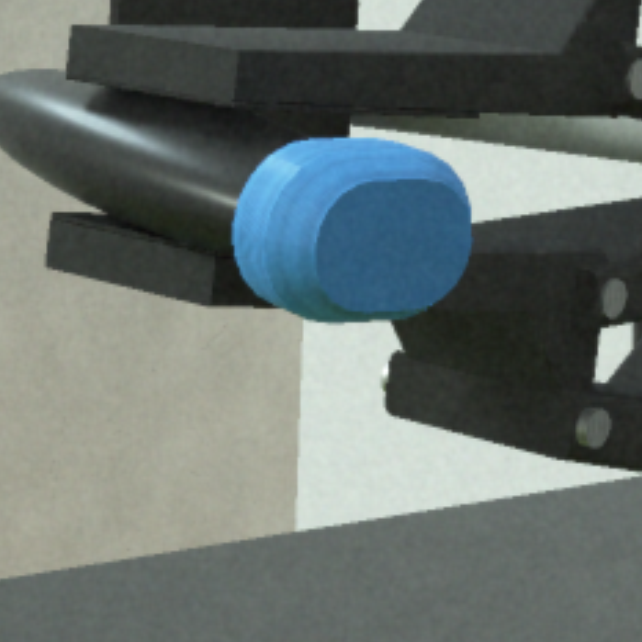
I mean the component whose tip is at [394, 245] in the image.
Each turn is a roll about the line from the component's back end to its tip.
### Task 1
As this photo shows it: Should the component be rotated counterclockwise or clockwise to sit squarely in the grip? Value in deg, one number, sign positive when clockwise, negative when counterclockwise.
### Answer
4
